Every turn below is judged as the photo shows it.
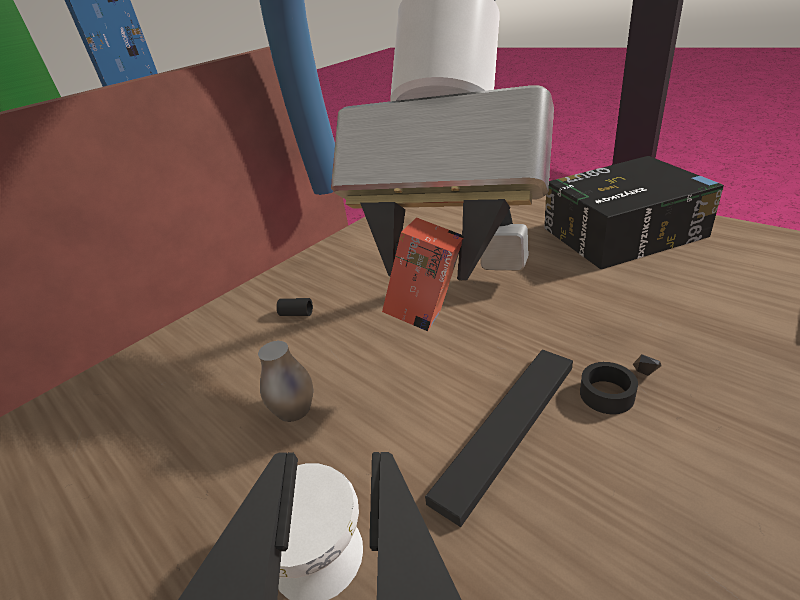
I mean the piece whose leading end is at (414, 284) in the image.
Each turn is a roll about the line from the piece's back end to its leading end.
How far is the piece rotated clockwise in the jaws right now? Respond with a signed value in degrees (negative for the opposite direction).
22
